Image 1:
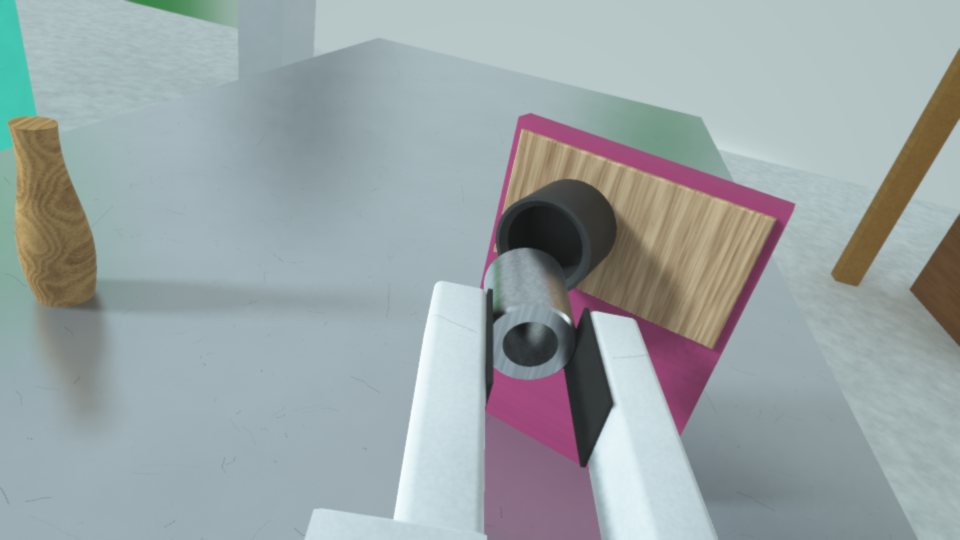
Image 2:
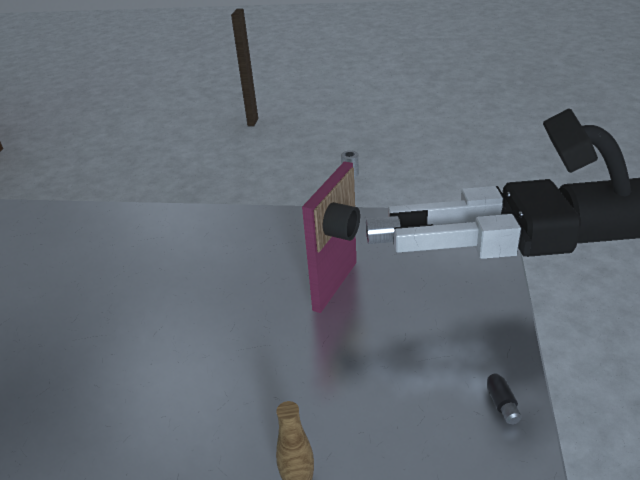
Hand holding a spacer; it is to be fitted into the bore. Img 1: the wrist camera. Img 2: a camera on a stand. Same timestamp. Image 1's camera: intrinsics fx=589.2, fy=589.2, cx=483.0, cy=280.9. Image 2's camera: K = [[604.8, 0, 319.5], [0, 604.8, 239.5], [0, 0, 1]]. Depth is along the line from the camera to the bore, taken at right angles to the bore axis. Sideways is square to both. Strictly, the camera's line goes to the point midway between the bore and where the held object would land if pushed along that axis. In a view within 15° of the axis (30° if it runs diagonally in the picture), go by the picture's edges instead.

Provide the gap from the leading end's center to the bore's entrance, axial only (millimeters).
12
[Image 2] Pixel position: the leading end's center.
[367, 231]
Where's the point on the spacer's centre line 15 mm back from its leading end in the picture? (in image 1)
[527, 313]
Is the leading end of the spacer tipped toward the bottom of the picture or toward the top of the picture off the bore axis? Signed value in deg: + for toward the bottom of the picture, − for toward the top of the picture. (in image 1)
-25
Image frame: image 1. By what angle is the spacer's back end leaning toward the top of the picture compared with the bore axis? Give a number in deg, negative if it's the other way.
-25
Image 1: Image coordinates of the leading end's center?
[524, 284]
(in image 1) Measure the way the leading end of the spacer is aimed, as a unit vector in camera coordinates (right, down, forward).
[0.01, -0.51, 0.86]
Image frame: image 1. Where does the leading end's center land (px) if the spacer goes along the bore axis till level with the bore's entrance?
[542, 269]
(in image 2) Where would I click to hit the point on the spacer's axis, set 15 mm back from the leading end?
[383, 230]
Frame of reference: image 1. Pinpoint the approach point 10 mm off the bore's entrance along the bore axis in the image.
[526, 258]
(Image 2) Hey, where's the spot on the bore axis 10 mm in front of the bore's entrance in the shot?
[363, 226]
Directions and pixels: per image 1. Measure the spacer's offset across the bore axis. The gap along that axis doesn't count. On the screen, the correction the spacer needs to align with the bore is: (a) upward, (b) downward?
(a) upward
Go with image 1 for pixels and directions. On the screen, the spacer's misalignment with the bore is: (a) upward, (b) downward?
(b) downward
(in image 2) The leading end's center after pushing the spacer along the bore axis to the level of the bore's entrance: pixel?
[354, 228]
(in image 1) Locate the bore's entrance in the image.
[541, 247]
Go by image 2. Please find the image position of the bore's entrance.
[353, 224]
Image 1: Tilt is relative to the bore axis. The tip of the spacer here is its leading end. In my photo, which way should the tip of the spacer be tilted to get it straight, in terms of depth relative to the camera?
Toward the camera
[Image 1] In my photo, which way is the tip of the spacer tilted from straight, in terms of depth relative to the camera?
Away from the camera
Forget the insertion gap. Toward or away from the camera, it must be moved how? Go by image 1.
Toward the camera
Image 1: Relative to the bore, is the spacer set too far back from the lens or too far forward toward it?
Too far back from the lens, 4 mm.
